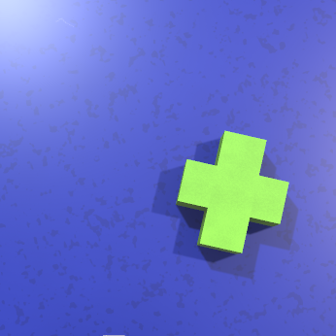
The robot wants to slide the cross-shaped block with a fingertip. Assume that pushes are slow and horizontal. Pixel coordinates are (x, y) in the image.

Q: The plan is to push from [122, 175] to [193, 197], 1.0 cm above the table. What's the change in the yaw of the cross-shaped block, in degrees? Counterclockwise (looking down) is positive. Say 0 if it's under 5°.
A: 24
